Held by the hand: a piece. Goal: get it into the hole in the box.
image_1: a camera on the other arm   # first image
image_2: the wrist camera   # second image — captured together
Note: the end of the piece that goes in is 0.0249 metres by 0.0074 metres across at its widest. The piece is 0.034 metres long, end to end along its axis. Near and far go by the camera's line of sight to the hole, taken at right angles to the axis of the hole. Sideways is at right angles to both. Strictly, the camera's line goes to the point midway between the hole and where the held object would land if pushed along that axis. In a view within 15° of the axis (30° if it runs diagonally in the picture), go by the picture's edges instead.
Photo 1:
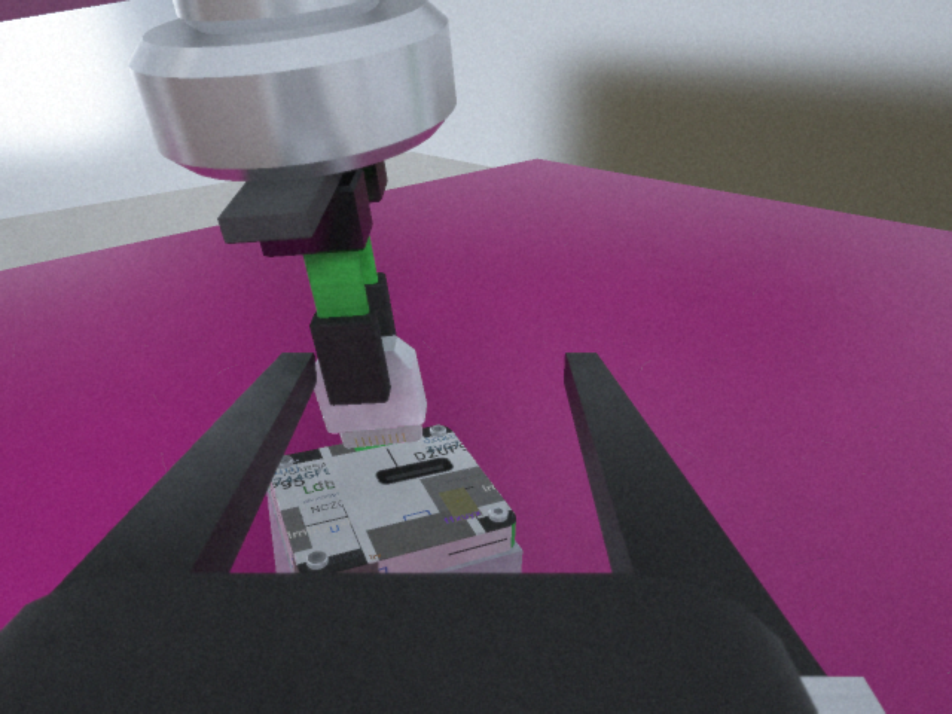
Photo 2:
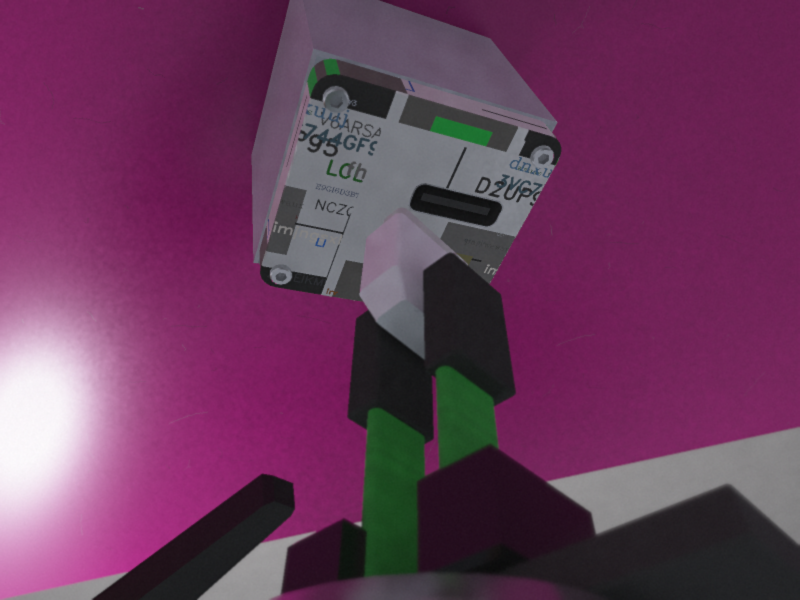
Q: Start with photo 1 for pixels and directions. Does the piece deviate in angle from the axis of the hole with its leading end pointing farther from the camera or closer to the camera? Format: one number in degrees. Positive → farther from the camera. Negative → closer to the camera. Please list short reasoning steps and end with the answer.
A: Leading end at (383, 437)
10 mm back along its center line: (376, 412)
If it were straight, that would be at (382, 410)
The difference has a component of 1.6 px closer to the camera
At about 1.64 px/mm, that's 1.6 / 1.64 = 1.0 mm
Its back end leans asin(1.0 / 10) = 6° that way, so its leading end points farther from the camera
Final answer: 6
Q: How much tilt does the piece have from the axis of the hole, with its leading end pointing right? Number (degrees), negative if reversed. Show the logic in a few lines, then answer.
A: Leading end at (383, 437)
10 mm back along its center line: (376, 412)
If it were straight, that would be at (382, 410)
The difference has a component of 6.0 px left
At about 3.29 px/mm, that's 6.0 / 3.29 = 1.8 mm
Its back end leans asin(1.8 / 10) = 10° that way, so its leading end points right
Final answer: 10
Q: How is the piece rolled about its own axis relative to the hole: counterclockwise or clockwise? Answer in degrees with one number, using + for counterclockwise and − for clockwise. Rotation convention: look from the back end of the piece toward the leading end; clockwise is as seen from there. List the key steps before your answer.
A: Across its leading end, its midline runs from (344, 441) to (422, 434)
Matched to the hole, that would run from (345, 452) to (420, 423)
So it's rolled about 25° clockwise
Final answer: -25
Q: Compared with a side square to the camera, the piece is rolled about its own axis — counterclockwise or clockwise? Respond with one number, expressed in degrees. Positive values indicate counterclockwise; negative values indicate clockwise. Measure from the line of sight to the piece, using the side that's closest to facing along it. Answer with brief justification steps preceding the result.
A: Across its leading end, its midline runs from (344, 441) to (422, 434)
Square to the camera, that would run from (344, 448) to (421, 427)
So it's rolled about 17° clockwise
Final answer: -17
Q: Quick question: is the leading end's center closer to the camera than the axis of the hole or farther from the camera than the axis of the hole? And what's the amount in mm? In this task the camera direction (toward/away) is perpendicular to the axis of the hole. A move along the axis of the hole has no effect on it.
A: Closer, 6.4 mm
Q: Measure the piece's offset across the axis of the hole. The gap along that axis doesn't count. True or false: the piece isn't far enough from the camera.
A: True
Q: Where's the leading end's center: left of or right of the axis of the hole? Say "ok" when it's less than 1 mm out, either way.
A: Left
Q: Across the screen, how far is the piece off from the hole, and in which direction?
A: 9.9 mm to the left
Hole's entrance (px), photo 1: (415, 470)
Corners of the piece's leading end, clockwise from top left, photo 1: (346, 434), (423, 426), (421, 441), (342, 449)
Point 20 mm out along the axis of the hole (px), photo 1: (414, 418)
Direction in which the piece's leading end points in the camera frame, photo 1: [0.14, 0.83, 0.53]
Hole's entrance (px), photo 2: (456, 206)
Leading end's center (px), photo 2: (426, 245)
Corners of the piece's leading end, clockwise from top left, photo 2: (379, 222), (402, 203), (472, 267), (449, 283)
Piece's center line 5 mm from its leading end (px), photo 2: (427, 257)
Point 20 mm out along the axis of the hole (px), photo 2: (476, 250)
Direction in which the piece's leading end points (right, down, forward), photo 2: [0.03, -0.63, 0.78]
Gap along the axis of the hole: 17.2 mm
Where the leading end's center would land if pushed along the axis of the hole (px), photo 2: (413, 206)
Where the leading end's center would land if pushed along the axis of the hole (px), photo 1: (384, 483)
